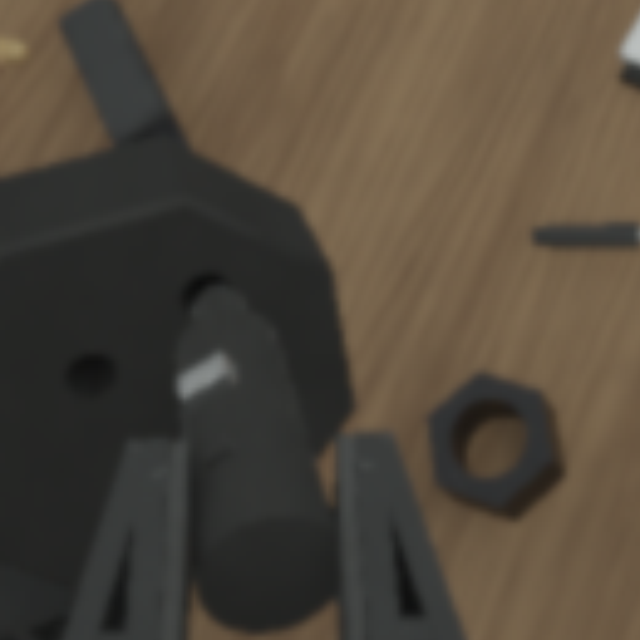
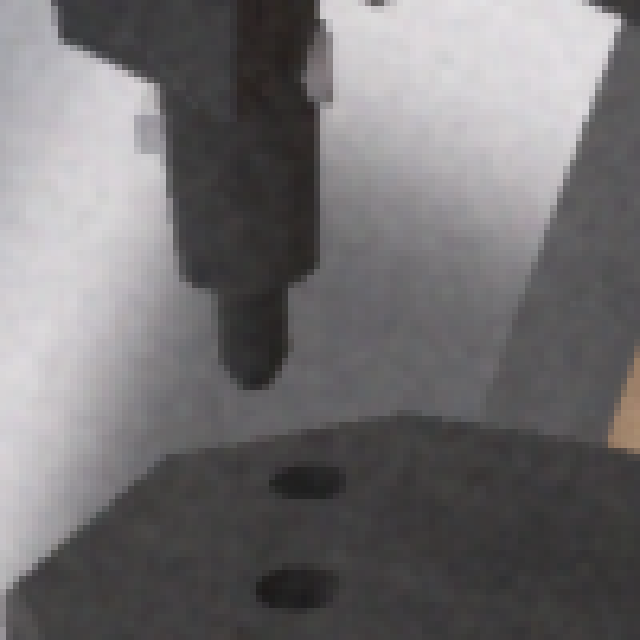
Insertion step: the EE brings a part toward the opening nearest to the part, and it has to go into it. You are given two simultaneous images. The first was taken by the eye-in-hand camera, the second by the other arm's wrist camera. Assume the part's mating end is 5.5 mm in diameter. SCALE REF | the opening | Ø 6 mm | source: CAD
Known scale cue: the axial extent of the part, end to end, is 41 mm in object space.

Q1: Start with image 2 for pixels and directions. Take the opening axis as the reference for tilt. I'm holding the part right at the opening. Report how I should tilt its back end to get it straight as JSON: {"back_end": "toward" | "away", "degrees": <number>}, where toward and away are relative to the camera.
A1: {"back_end": "away", "degrees": 5}

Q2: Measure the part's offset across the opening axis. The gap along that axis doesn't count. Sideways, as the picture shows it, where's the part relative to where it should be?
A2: Too far left

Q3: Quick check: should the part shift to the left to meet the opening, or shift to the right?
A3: It should shift to the right.

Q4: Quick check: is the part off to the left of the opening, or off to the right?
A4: It's off to the left.

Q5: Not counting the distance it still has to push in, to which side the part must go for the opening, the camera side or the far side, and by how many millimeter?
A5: To the camera side, 2.5 mm.

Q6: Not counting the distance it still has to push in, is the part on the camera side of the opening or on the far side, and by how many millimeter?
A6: On the far side, 2.5 mm.

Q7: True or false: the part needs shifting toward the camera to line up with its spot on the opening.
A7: True
